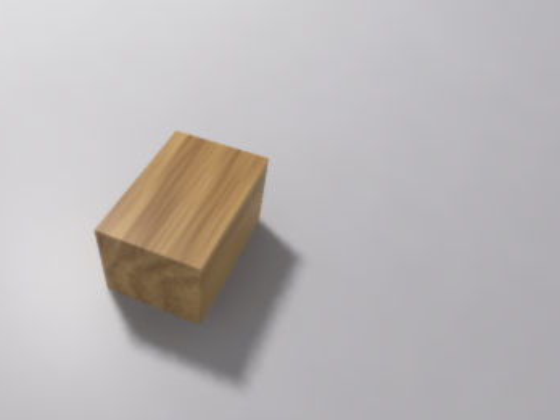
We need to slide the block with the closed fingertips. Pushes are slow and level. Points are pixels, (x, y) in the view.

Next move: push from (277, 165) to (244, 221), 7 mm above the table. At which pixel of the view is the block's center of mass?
(187, 223)

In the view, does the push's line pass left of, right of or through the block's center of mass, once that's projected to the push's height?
Right of it

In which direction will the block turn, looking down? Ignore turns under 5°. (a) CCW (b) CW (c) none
b
